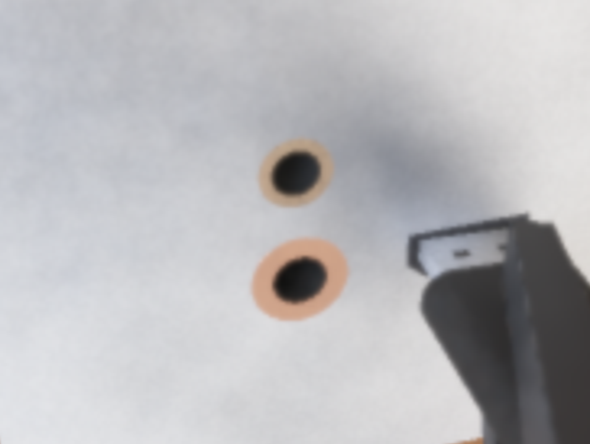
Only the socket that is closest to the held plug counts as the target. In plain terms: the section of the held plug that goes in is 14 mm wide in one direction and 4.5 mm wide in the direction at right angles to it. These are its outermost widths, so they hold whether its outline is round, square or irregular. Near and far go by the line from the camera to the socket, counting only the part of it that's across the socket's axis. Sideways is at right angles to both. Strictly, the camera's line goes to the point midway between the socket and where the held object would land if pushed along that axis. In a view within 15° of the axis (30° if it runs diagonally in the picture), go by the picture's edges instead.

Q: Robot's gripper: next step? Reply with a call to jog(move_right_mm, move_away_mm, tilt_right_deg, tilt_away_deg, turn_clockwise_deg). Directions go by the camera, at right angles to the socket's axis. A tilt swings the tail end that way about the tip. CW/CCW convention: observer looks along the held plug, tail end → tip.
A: jog(-0.1, 0.1, 0, 0, -4)

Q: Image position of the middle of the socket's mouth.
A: (467, 247)

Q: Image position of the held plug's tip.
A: (468, 247)

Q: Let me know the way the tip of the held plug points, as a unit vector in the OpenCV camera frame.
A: [-0.31, -0.64, 0.71]

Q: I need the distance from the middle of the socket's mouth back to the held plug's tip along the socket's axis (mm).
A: 0.2 mm

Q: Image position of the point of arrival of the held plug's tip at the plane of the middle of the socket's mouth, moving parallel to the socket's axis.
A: (468, 246)

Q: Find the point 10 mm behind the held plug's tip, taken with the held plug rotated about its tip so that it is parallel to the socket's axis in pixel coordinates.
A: (500, 291)

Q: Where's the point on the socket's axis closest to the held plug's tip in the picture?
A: (468, 247)
